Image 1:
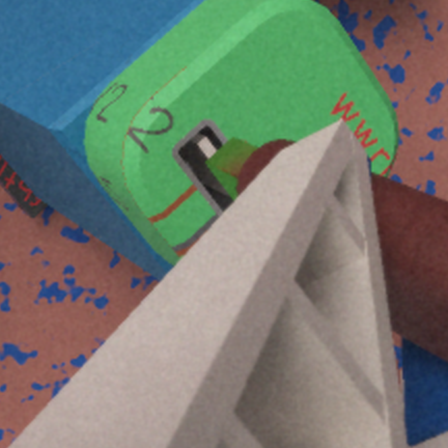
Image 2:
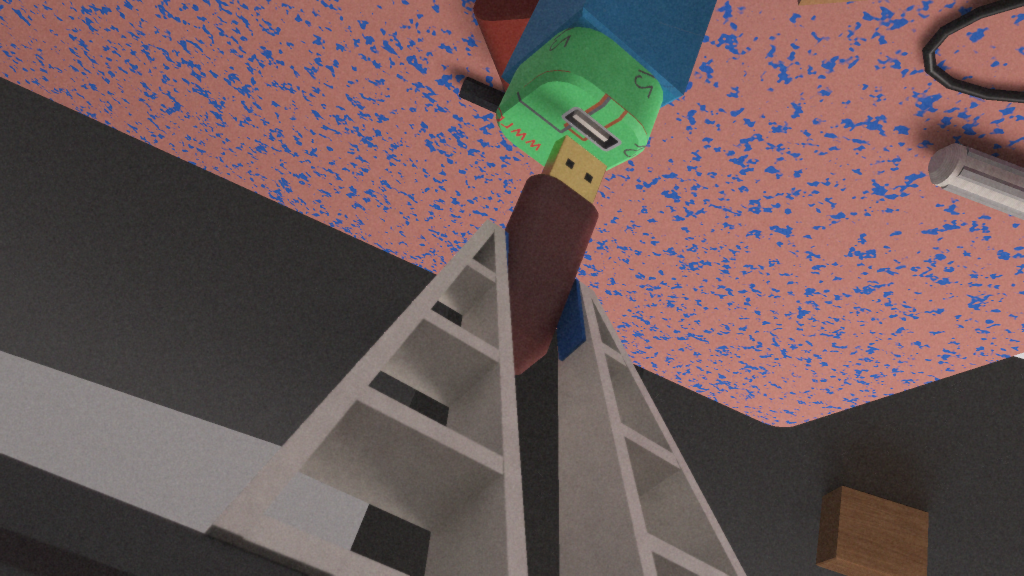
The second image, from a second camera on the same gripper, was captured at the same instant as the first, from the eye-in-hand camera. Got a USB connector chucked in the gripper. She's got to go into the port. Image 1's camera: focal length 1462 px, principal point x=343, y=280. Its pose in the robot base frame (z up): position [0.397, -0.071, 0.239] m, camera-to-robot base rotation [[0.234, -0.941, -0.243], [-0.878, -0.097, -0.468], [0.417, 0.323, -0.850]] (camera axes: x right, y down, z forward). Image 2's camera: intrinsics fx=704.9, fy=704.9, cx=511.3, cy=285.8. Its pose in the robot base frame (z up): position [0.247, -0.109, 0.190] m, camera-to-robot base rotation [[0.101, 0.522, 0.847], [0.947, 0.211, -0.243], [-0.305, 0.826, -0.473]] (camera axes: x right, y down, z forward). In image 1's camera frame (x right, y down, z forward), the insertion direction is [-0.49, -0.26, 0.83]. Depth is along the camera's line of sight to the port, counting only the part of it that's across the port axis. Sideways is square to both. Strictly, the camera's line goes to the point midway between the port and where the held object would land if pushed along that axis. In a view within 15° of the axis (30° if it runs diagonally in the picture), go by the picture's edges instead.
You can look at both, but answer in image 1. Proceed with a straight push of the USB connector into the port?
Yes. It's lined up and straight, so guide it straight in.
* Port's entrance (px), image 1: x=221, y=176
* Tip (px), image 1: x=247, y=187
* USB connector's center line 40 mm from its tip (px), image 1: x=436, y=277
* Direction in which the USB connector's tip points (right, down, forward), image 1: [-0.49, -0.26, 0.83]
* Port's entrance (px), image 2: x=591, y=129
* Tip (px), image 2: x=581, y=153
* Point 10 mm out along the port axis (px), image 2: x=577, y=164
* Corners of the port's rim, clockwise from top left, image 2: x=564, y=117, x=577, y=108, x=619, y=141, x=605, y=149
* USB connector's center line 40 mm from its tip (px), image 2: x=516, y=312
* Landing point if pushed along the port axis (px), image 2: x=591, y=129
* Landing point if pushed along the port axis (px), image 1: x=222, y=175
